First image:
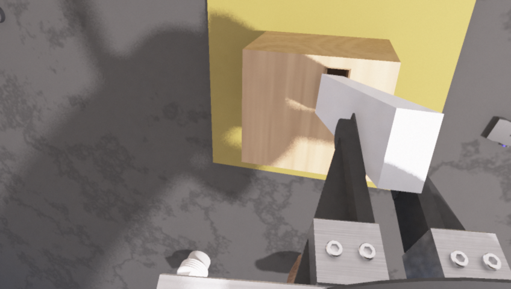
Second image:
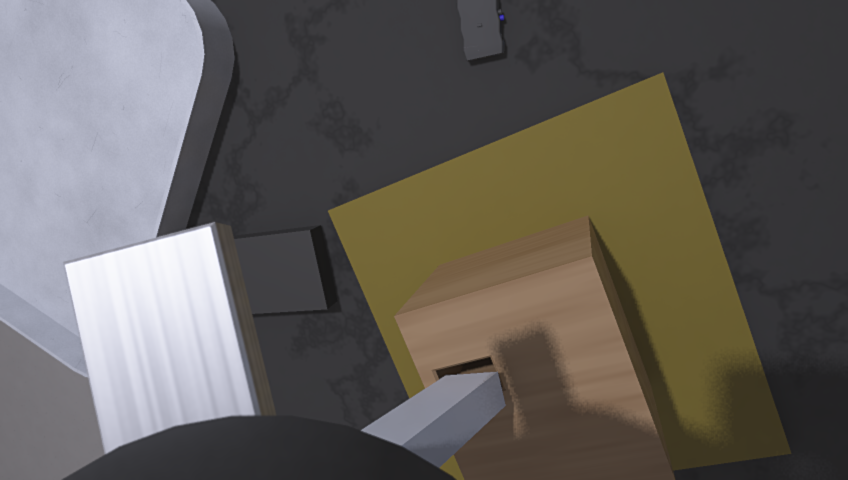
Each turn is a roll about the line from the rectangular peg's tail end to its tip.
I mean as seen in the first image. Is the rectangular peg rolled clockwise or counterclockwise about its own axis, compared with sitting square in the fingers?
Clockwise

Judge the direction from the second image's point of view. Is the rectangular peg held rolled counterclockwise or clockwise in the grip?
Clockwise
